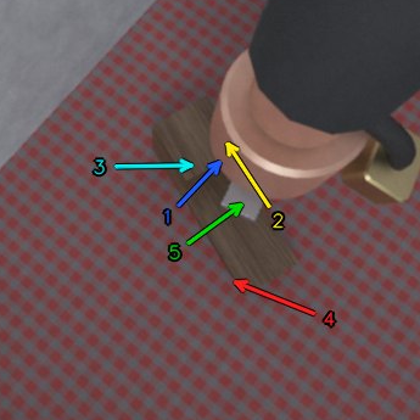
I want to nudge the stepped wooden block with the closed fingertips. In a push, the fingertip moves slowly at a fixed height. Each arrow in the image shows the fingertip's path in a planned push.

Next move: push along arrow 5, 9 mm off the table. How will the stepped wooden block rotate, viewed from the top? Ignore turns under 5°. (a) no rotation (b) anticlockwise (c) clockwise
b
